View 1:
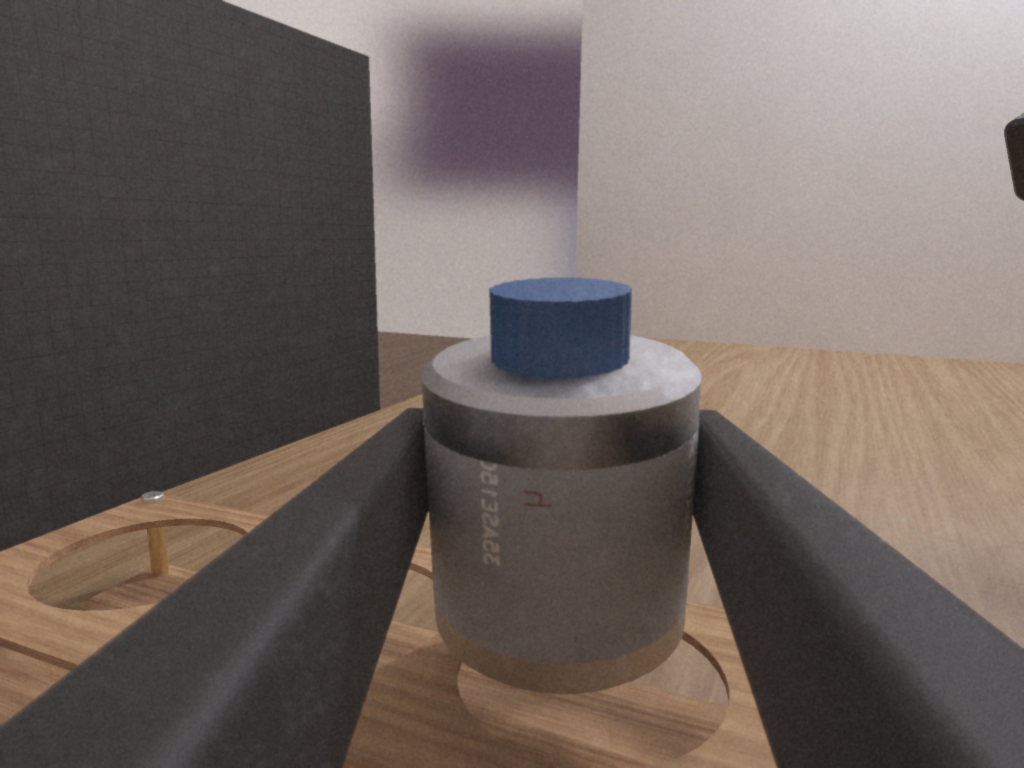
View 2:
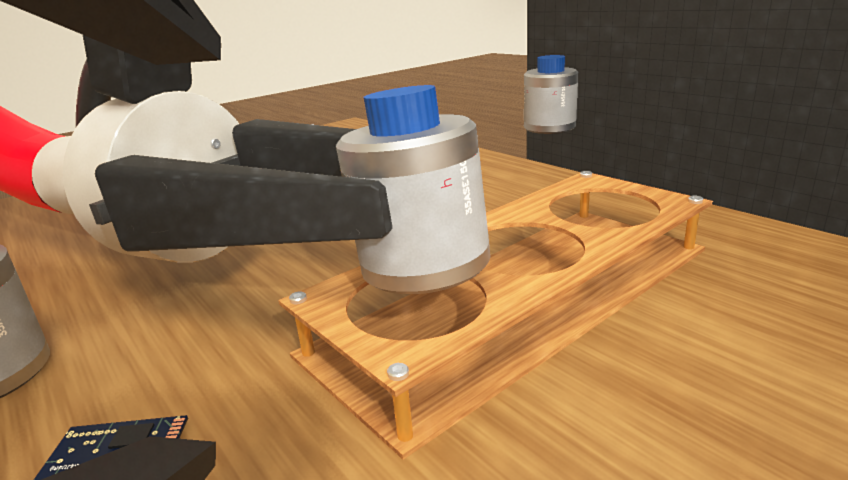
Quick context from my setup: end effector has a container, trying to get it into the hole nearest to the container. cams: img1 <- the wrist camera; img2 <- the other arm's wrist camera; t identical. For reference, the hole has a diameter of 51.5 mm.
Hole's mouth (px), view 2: (416, 299)
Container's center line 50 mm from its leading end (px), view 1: (559, 363)
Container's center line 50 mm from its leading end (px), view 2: (405, 131)
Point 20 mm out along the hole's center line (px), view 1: (593, 575)
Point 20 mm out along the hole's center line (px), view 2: (411, 250)
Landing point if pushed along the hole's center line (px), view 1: (557, 664)
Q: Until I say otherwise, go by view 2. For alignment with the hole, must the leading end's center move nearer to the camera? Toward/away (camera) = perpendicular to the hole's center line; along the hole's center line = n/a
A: Yes
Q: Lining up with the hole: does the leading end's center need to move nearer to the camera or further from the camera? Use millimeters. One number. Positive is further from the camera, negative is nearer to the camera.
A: -4.4
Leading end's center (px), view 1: (558, 613)
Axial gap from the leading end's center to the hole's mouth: 10.9 mm
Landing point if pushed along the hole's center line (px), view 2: (428, 292)
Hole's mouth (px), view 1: (590, 670)
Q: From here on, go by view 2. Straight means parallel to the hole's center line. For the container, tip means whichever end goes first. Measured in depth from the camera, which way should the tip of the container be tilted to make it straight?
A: Away from the camera
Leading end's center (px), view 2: (426, 266)
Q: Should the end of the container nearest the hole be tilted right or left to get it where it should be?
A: left
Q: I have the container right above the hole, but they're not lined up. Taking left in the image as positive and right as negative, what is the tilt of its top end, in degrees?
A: 4°
